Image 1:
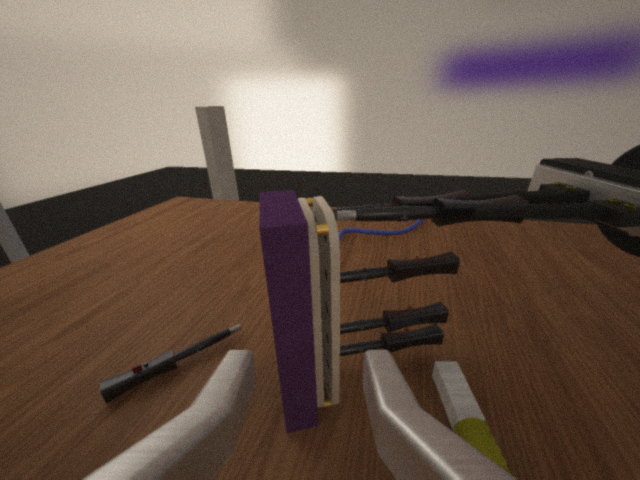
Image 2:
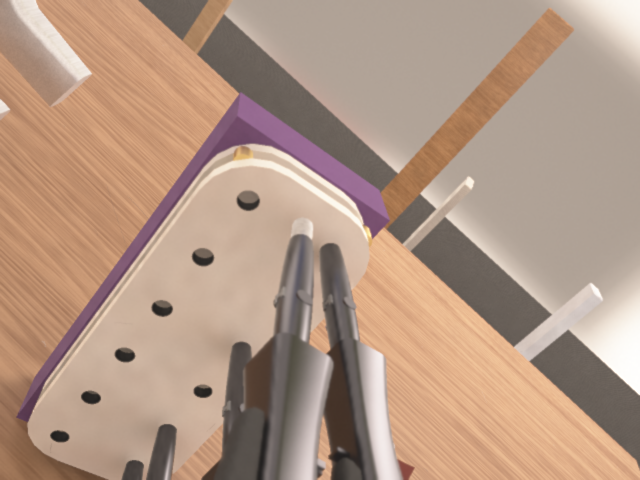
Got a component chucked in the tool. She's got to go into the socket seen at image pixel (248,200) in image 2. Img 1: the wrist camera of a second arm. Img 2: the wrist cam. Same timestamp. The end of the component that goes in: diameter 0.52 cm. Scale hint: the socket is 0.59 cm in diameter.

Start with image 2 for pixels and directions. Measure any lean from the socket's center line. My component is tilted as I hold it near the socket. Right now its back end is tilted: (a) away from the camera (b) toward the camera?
b

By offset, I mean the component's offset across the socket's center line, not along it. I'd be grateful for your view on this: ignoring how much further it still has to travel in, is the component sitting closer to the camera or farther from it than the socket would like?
farther

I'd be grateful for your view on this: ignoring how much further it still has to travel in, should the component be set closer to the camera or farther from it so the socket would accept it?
closer

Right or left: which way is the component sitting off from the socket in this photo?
right

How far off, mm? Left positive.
-13.5 mm

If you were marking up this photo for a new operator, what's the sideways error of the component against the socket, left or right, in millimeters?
Right, 13.5 mm

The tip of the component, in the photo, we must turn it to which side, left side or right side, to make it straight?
left

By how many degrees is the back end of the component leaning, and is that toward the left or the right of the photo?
6°, toward the left.
